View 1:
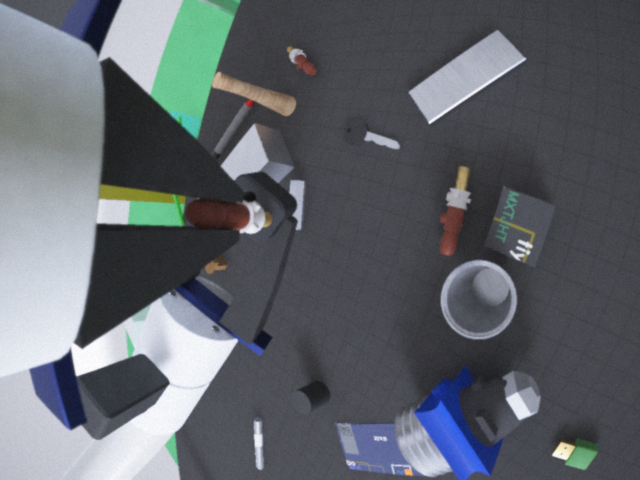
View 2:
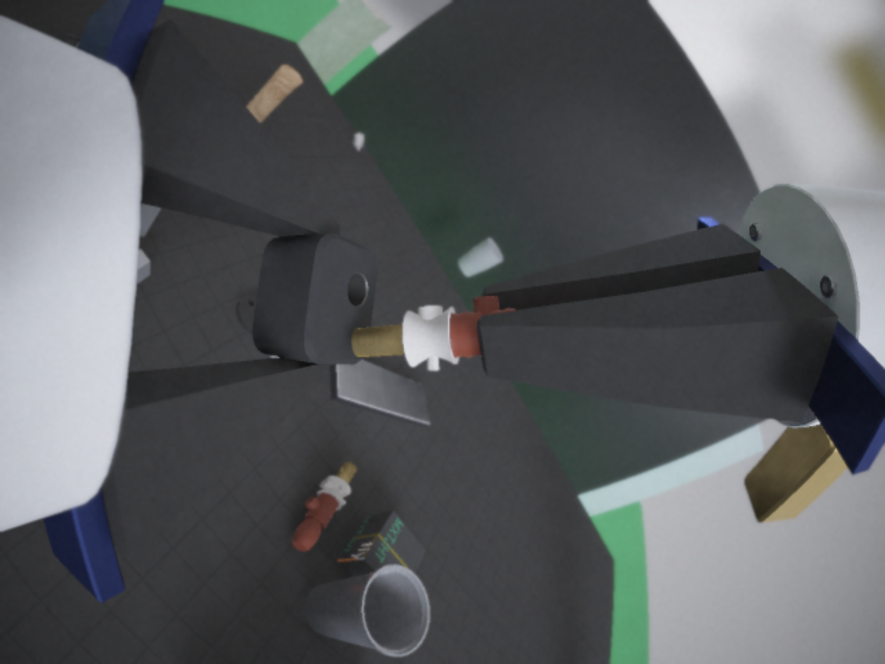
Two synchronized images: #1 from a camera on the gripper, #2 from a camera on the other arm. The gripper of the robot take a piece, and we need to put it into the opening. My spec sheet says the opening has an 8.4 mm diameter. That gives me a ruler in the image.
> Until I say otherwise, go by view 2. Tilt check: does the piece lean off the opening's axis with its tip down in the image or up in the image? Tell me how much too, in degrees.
9° down

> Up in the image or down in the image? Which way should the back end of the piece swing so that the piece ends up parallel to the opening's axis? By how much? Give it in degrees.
9° down

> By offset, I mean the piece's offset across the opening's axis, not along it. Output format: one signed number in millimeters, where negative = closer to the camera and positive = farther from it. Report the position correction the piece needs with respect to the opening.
2.1

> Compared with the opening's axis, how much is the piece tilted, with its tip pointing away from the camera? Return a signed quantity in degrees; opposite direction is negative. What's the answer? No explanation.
-12

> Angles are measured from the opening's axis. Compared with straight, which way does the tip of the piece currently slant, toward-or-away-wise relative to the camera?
Toward the camera

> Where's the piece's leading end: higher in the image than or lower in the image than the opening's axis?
Lower

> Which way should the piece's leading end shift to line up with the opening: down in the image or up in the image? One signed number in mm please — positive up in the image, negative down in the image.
13.6
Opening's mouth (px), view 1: (248, 198)
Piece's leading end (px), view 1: (265, 219)
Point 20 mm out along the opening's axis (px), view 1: (227, 205)
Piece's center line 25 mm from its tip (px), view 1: (239, 216)
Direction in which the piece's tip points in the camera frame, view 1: [0.26, -0.02, 0.97]
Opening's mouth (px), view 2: (358, 289)
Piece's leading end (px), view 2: (357, 342)
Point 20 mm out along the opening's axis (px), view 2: (426, 292)
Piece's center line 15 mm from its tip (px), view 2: (413, 338)
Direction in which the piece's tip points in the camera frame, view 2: [-0.97, 0.08, 0.22]
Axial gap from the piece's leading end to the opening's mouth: 2.6 mm
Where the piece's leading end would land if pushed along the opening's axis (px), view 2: (349, 341)
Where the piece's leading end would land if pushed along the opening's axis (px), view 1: (267, 218)
